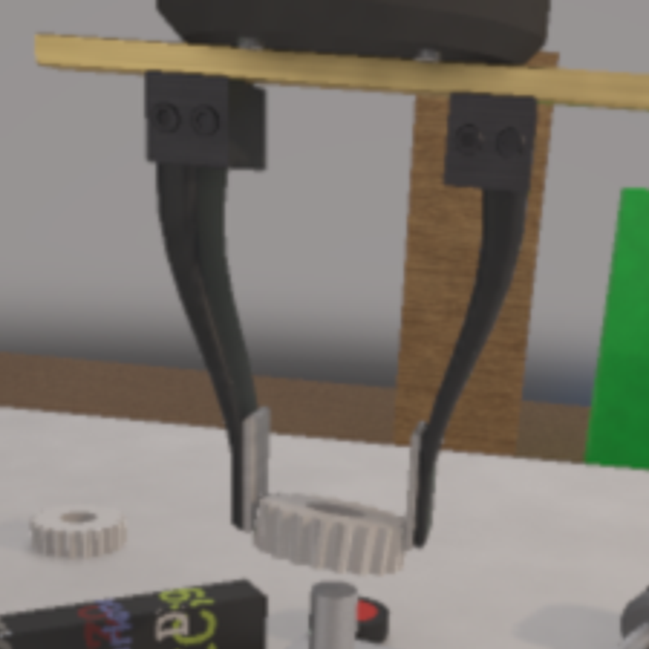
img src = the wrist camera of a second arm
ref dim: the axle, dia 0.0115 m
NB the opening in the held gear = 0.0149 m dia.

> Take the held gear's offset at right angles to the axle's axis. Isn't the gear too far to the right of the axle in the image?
No

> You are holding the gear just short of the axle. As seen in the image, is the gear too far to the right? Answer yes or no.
No

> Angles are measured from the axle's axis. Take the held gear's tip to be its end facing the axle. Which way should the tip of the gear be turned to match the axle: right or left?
Right

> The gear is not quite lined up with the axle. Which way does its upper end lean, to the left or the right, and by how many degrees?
To the right, 7°

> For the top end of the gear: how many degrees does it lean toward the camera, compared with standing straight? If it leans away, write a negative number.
-8°

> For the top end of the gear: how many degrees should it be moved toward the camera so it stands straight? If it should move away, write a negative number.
+8°

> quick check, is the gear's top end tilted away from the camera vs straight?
yes
